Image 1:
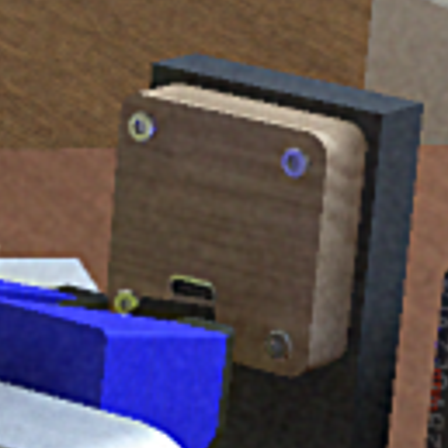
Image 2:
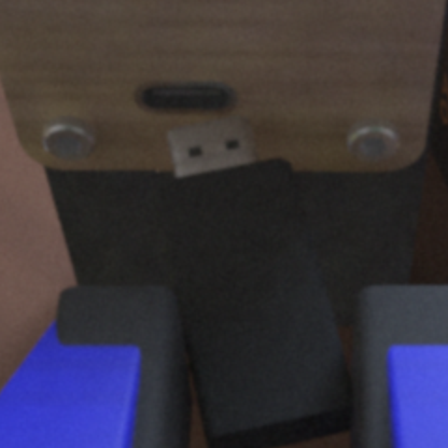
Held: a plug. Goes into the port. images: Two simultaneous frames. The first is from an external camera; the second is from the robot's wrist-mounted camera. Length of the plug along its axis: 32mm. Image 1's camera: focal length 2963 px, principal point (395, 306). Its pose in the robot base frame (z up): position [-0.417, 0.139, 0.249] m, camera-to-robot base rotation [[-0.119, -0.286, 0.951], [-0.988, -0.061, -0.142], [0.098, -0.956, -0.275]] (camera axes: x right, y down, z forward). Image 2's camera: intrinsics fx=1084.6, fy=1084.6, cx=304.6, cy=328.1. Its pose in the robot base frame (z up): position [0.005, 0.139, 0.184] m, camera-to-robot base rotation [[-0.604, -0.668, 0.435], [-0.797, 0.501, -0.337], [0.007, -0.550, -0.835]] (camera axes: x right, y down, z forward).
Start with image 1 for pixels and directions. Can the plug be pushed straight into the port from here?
Not yet. Swing the plug's tail end 16 deg up in the image and 8 deg away from the camera, pivoting on its tip. Shift the plug 2.0 mm up in the image and 1.4 mm away from the camera. Then slide it straight in.
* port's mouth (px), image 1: (192, 290)
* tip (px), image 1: (193, 302)
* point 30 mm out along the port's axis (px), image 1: (90, 324)
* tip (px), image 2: (207, 127)
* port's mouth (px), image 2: (185, 98)
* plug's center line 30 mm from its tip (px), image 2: (276, 408)
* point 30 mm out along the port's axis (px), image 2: (164, 355)
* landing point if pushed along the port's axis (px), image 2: (209, 106)
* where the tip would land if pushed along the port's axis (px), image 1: (202, 299)
